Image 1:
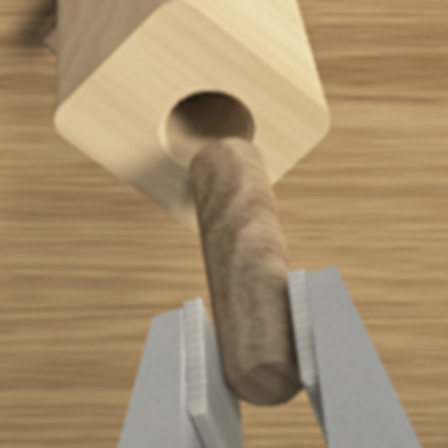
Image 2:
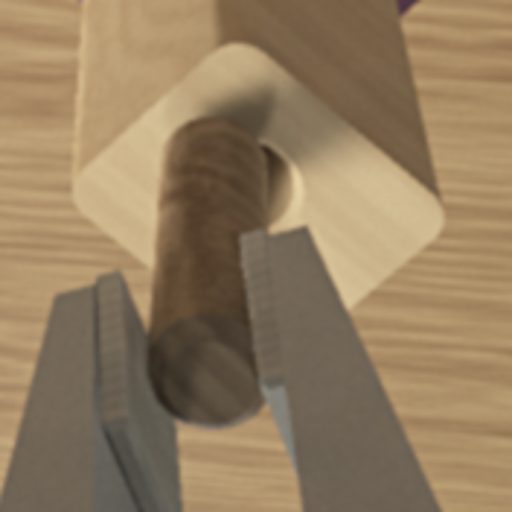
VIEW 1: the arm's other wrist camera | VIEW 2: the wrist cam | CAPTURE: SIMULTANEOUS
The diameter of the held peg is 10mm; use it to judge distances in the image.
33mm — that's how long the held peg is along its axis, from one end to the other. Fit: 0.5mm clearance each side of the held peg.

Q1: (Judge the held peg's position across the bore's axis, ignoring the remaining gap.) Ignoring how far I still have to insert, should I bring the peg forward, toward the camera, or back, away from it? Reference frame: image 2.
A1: I should bring it back.
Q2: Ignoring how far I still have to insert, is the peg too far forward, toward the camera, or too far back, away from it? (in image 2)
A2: It's too far forward.
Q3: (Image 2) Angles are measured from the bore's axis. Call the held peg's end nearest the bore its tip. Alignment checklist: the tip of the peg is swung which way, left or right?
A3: right
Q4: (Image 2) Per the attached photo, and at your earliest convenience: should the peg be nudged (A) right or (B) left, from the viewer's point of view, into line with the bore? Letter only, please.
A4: A
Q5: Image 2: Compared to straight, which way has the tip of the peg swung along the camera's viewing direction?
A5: Away from the camera
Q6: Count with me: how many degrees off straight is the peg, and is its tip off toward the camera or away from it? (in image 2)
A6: 7 degrees, away from the camera.
